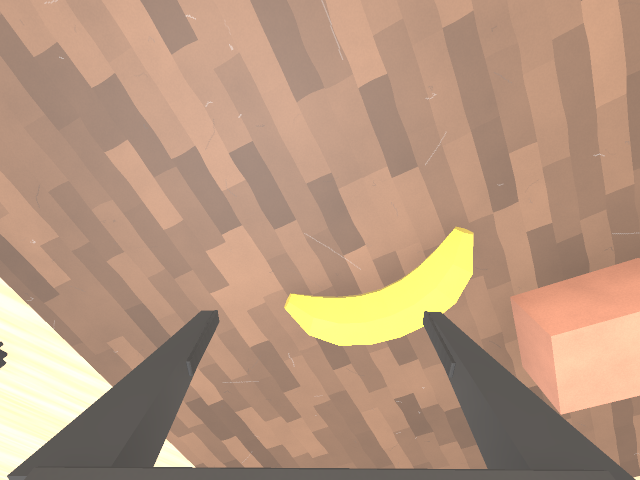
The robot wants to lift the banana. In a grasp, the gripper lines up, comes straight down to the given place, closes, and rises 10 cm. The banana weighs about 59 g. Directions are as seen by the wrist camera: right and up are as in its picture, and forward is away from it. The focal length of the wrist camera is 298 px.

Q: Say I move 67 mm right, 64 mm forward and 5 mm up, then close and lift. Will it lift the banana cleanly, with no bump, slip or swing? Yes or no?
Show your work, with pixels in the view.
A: Open fingertips: [370, 279] and [500, 279]
Their height above the table: 9 mm
Way in: clear.
The fingers overlap it by 18 mm from their tips.
Width at the pads: 44 mm
Once gripped, the pads press on it about 10° from head-on.
Weight: about 59 g
Center of mass: [386, 302], 27 mm horizontally from the middle of where it's gripped
The pads can hold that.
Answer: Yes
